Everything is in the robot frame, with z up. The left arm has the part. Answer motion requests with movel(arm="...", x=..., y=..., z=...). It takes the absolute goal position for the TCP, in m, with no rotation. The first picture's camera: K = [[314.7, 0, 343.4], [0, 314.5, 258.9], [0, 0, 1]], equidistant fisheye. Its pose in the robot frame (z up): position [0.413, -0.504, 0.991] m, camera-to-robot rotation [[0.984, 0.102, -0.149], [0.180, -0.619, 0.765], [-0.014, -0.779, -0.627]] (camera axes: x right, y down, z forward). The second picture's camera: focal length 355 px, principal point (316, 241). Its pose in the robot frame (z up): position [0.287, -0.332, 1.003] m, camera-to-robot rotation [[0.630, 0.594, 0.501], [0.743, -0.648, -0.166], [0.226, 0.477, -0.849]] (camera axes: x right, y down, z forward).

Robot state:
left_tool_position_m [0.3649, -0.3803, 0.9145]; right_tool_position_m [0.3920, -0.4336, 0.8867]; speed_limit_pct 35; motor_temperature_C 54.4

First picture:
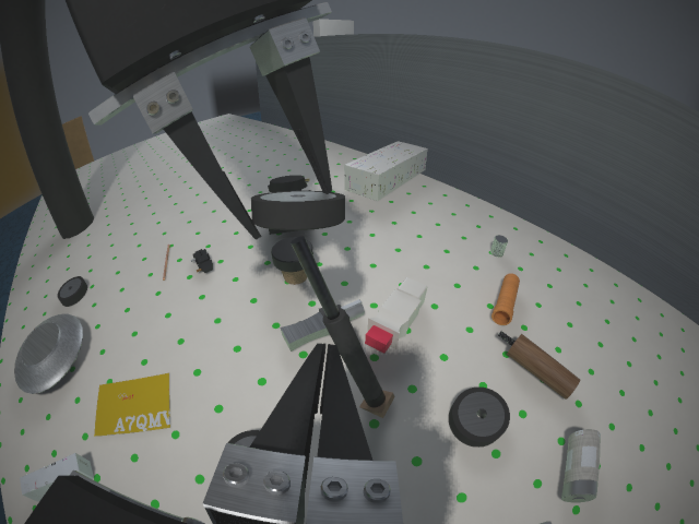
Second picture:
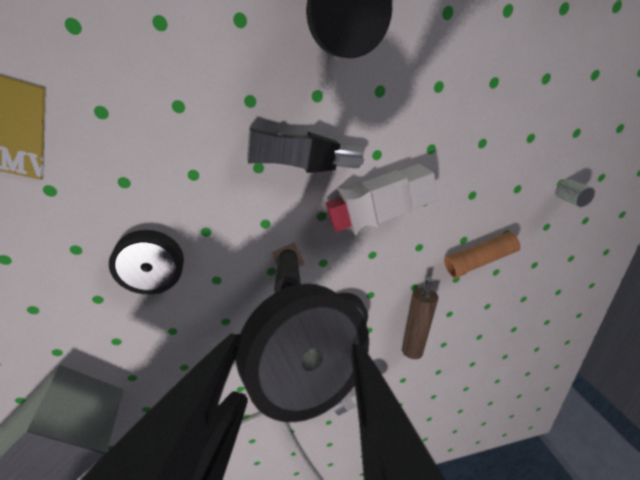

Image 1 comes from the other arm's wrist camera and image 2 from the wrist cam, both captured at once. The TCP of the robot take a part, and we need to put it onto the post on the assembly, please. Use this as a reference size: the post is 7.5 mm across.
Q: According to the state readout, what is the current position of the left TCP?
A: [0.3649, -0.3803, 0.9145]
